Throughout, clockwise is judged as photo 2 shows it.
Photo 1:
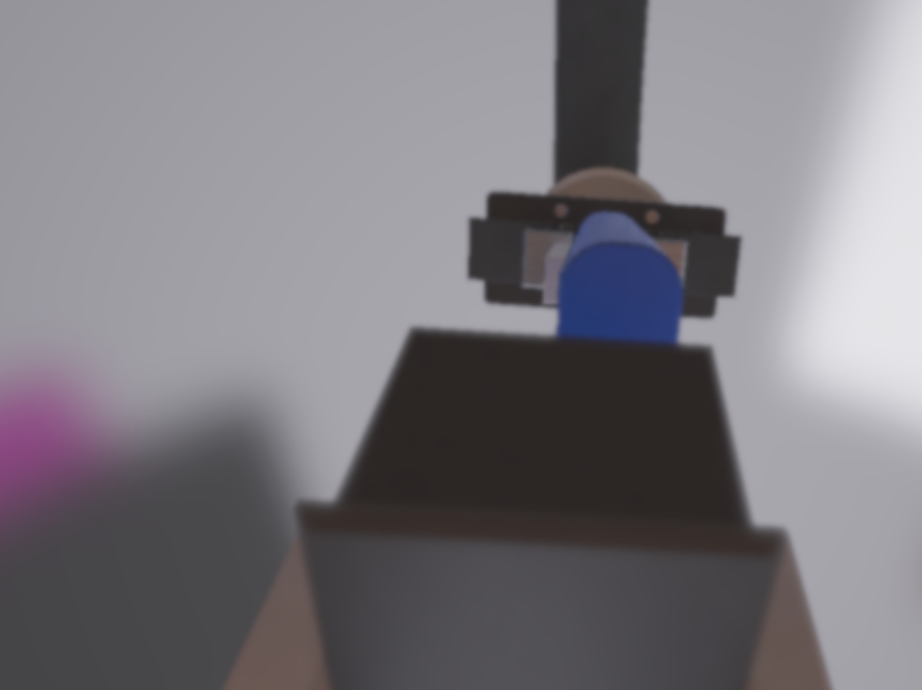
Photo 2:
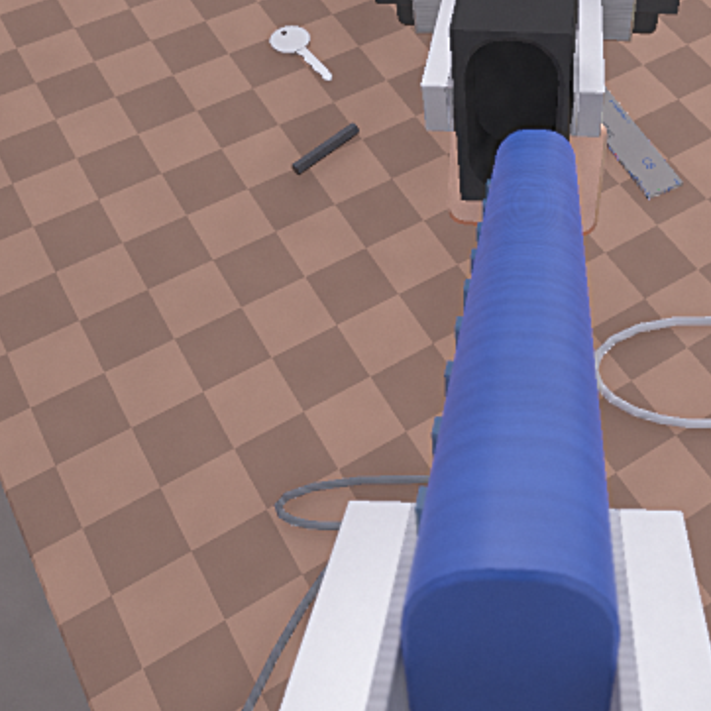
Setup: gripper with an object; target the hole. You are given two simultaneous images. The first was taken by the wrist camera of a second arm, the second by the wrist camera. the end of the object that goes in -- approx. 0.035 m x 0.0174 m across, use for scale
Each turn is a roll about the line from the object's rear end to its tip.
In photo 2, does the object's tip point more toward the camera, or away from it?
away
